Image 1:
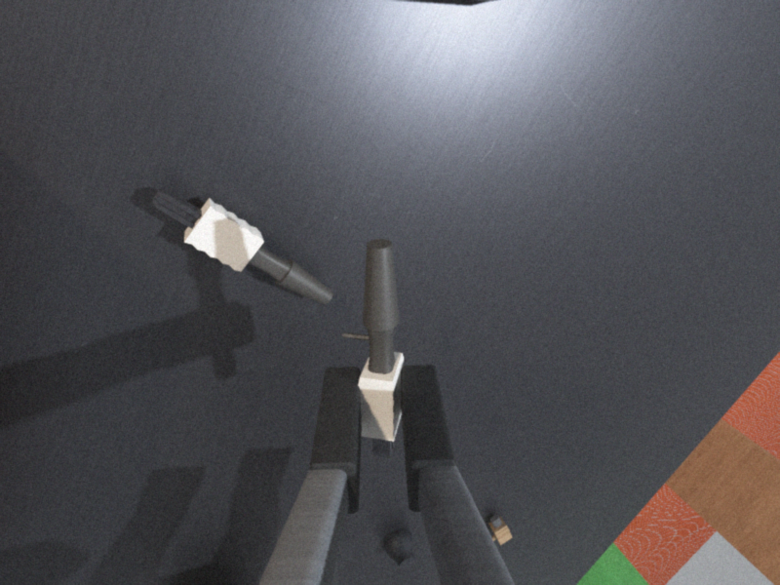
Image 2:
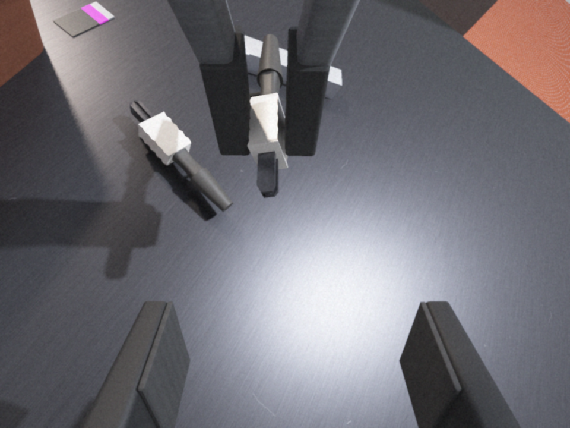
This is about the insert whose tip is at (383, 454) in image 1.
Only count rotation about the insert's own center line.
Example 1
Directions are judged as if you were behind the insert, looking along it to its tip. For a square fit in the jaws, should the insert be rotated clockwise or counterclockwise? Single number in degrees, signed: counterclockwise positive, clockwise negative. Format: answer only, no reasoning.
14
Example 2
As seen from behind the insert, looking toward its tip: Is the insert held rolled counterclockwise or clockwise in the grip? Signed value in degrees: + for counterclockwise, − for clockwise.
-14
